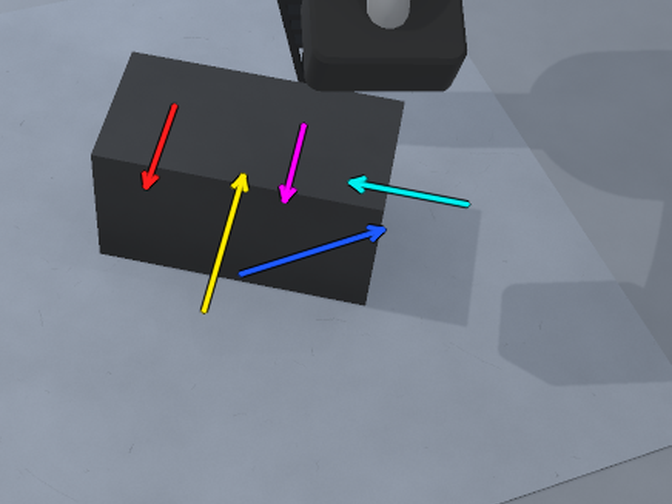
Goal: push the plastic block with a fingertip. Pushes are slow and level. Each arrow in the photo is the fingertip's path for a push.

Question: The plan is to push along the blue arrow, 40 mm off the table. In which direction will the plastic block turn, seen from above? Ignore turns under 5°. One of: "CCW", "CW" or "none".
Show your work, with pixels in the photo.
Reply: The push goes from [241, 274] to [382, 229].
In the photo, it goes mostly right.
The center of mass is at [249, 179]. Projected to the push's height, it's at [249, 166].
The push's line passes below the center of mass.
Pushing right, below the center of mass, turns it counterclockwise.
Answer: CCW
